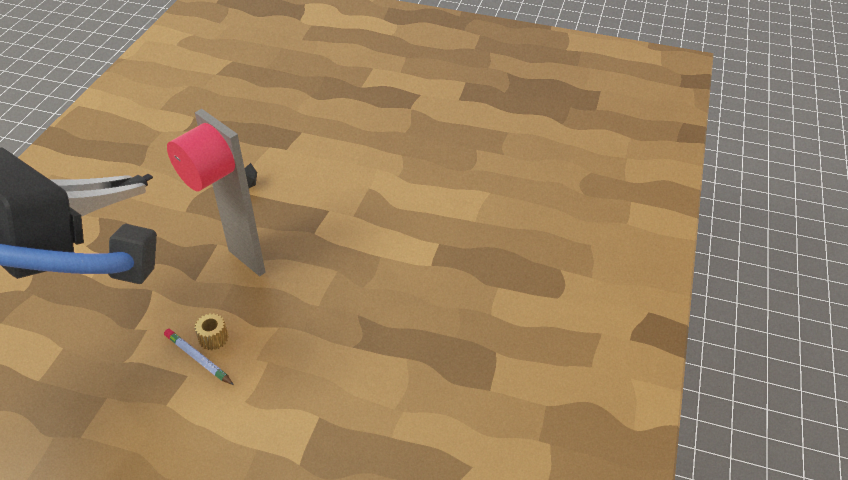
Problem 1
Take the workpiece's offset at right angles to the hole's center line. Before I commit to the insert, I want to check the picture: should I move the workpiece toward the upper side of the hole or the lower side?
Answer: Move it toward the upper side in the picture.

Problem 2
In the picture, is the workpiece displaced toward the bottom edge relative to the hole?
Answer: Yes

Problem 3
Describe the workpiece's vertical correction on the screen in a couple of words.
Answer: Move it up
